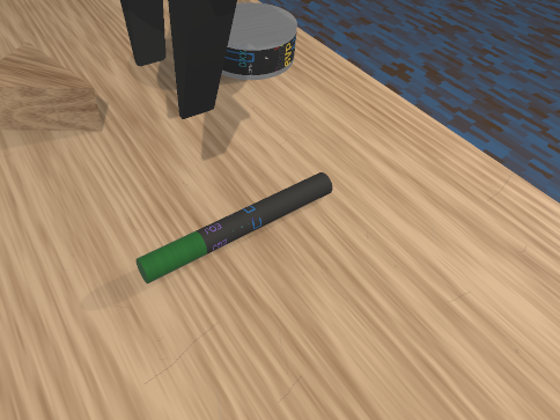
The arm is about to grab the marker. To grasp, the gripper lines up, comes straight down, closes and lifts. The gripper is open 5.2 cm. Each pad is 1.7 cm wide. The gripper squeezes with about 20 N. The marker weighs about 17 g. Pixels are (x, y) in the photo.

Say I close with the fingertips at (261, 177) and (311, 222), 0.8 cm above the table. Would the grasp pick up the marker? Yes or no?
Yes
